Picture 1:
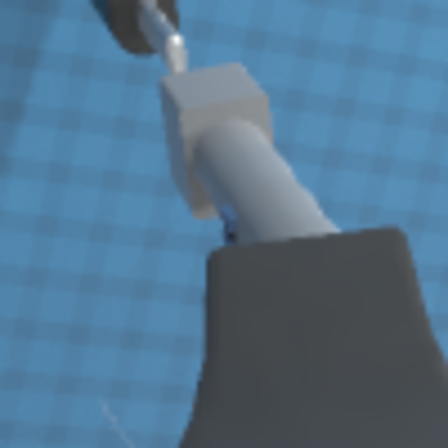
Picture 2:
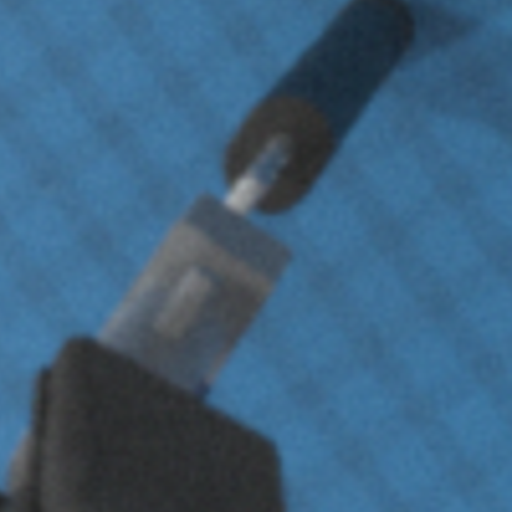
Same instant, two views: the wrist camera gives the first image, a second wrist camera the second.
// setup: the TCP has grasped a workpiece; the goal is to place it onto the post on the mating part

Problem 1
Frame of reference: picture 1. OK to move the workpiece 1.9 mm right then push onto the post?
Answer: Yes. It's already straight, so go ahead.
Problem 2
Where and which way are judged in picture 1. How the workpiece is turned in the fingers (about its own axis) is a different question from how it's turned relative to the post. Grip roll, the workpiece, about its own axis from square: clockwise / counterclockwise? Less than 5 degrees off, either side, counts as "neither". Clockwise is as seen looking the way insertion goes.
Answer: neither
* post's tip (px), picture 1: (177, 57)
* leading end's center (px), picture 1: (205, 121)
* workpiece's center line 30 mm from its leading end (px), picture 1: (273, 219)
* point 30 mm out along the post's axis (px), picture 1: (232, 130)
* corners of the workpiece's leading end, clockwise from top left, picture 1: (156, 76), (240, 60), (253, 164), (171, 181)
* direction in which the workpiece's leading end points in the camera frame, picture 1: [-0.30, -0.24, 0.93]
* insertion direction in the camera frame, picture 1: [-0.30, -0.23, 0.93]
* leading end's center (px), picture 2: (210, 279)
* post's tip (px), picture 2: (239, 203)
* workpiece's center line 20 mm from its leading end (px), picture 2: (167, 339)
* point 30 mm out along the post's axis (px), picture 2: (181, 278)
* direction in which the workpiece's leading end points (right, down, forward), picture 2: [0.15, -0.24, 0.96]
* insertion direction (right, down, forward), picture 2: [0.15, -0.24, 0.96]
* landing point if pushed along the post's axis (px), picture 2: (257, 215)
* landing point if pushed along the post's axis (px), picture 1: (162, 60)
